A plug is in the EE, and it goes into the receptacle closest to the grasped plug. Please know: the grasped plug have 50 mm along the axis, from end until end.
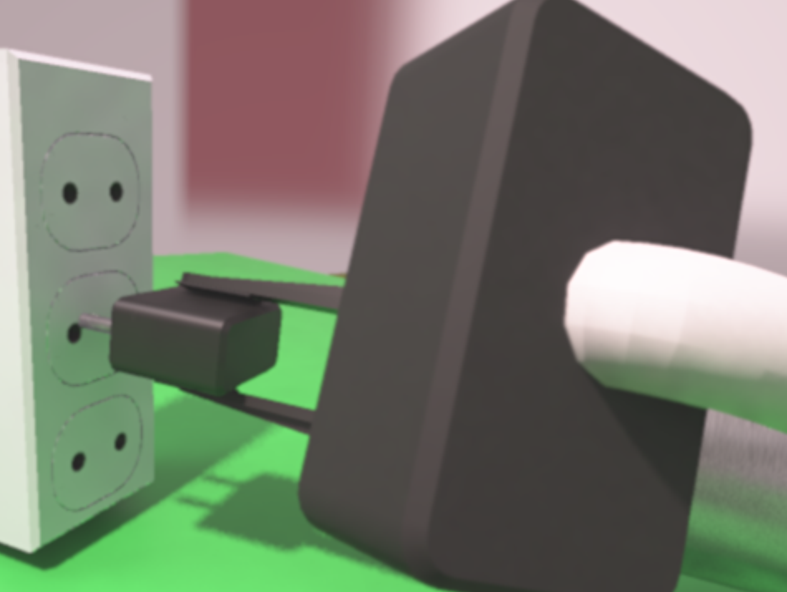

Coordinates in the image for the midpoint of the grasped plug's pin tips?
(102, 315)
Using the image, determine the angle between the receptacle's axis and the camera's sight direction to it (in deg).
49.3
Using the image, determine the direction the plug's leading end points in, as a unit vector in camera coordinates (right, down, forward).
[-0.92, -0.18, 0.35]
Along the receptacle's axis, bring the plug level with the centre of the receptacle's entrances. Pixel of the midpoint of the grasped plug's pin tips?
(96, 314)
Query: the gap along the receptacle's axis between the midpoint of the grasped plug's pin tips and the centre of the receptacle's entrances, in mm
2.4
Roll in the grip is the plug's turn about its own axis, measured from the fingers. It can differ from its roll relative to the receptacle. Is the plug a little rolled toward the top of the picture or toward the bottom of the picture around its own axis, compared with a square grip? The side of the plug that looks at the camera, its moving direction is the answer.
down
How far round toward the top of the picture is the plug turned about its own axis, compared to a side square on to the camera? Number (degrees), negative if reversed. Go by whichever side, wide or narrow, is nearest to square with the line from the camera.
-15.2
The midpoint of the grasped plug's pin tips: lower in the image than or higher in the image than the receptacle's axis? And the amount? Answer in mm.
3.7 mm higher
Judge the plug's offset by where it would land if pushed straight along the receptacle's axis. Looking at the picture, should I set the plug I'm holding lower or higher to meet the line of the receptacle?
lower
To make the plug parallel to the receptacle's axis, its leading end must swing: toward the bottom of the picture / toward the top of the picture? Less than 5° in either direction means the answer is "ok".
ok
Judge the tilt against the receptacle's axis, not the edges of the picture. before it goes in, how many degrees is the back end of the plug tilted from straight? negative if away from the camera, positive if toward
-5.7°
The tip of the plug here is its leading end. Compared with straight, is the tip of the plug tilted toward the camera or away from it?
The tip is tilted 5.7° toward the camera.
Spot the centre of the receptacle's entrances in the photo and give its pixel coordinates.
(97, 327)
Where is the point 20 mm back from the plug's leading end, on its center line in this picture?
(160, 327)
